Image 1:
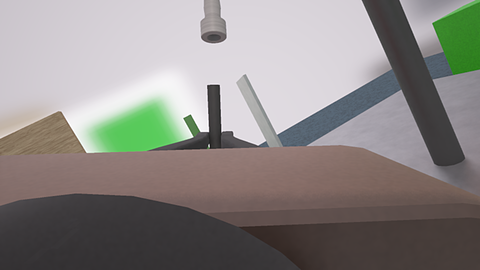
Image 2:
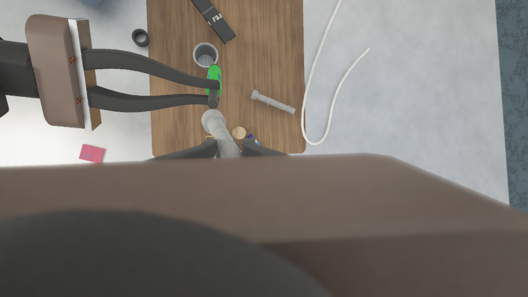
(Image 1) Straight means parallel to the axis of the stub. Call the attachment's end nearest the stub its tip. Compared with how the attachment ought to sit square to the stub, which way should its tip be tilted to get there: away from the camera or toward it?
Away from the camera
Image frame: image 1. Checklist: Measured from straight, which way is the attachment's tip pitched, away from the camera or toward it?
The tip is pitched 12° toward the camera.
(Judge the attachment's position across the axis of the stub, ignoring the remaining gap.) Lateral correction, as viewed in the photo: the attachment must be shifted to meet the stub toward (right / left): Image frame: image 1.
Left
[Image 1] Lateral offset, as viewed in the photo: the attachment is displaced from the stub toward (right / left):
Right
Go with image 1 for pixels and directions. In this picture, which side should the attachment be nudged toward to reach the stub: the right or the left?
It should be nudged toward the left.
